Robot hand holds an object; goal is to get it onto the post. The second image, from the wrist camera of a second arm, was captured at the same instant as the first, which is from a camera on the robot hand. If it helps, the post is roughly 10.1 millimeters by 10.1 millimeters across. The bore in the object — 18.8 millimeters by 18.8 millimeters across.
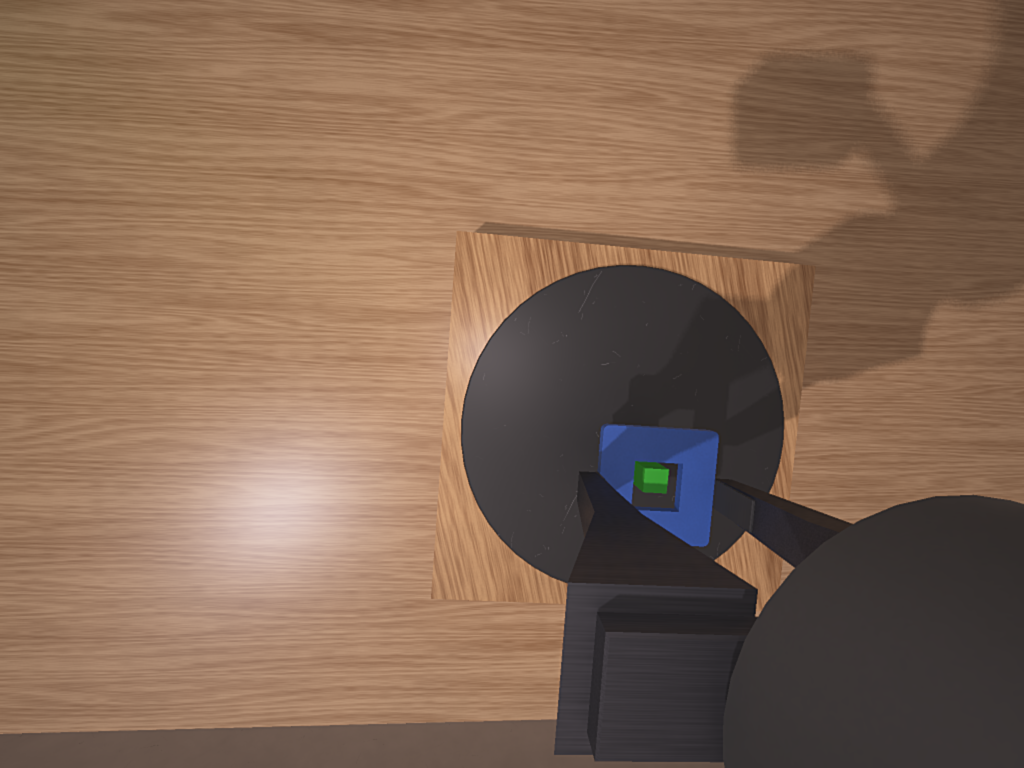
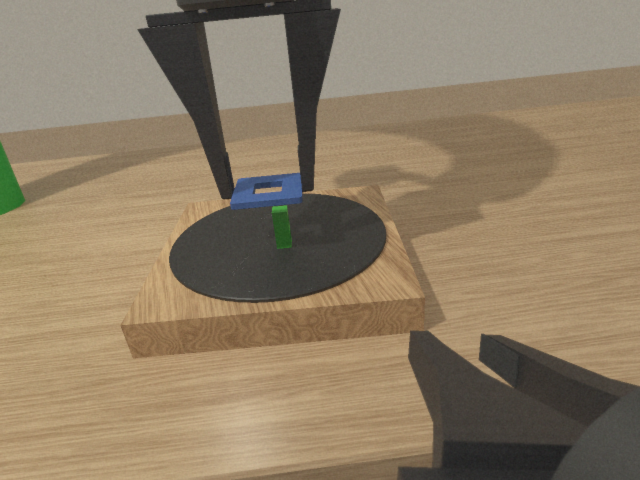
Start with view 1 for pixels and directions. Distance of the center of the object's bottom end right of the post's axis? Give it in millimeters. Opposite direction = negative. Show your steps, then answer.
Leading end at (652, 483), post at (655, 480)
Gap along the axis ≈ 11.5 mm
Pushed straight on, it lands at (642, 475)
Its miss has a component of 13.1 px left
Scale that way ≈ 2.35 px/mm
Offset = 13.1 / 2.35 = 5.6 mm
Final answer: -5.6
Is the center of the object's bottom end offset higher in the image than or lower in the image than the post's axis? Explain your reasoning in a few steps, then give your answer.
Leading end at (652, 483), post at (655, 480)
Gap along the axis ≈ 11.5 mm
Pushed straight on, it lands at (642, 475)
Its miss has a component of 5.4 px up in the image
Scale that way ≈ 2.37 px/mm
Offset = 5.4 / 2.37 = 2.3 mm
Final answer: higher
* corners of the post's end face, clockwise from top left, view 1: (645, 468), (668, 469), (666, 493), (643, 492)
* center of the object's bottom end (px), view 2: (268, 193)
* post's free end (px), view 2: (279, 209)
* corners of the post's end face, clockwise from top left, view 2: (272, 206), (287, 205), (286, 211), (271, 212)
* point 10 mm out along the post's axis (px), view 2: (277, 195)
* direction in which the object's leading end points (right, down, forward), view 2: [0.09, 0.88, 0.48]
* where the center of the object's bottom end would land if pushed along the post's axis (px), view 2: (271, 208)
